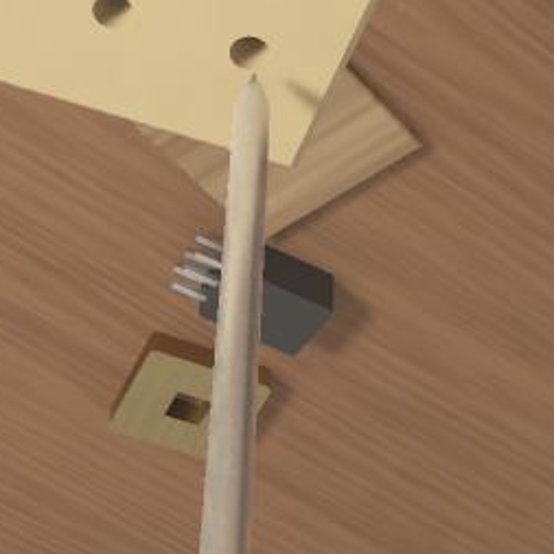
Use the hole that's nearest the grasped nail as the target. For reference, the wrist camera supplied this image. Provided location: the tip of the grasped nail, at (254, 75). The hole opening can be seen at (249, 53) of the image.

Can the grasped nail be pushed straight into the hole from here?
Yes. It's lined up and straight, so guide it straight in.
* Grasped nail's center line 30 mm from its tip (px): (234, 391)
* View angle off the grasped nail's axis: 36 deg
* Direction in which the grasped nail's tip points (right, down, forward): [0.05, -0.61, 0.79]
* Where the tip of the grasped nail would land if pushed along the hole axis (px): (255, 58)
